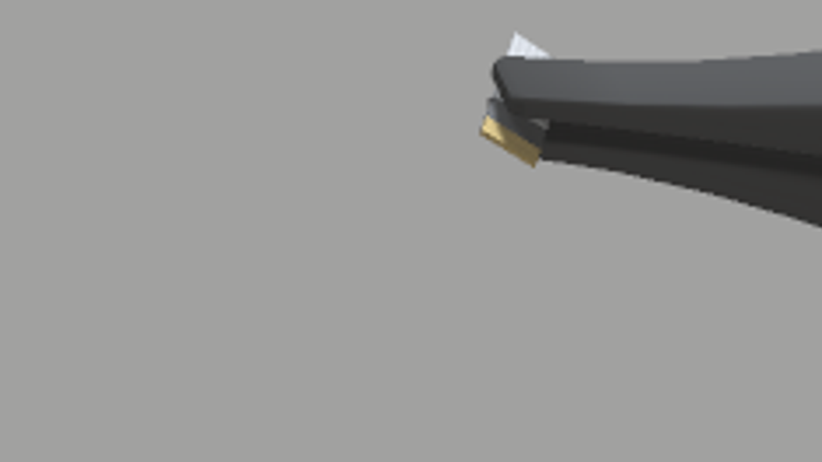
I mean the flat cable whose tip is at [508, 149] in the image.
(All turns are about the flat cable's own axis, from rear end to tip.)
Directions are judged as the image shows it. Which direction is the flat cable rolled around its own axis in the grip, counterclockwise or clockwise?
Clockwise
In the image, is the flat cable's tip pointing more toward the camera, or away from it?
Toward
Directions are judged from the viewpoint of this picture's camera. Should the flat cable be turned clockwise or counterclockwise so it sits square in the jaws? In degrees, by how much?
Counterclockwise, 22 degrees
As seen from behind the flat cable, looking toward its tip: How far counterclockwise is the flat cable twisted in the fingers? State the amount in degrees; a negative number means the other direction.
+22
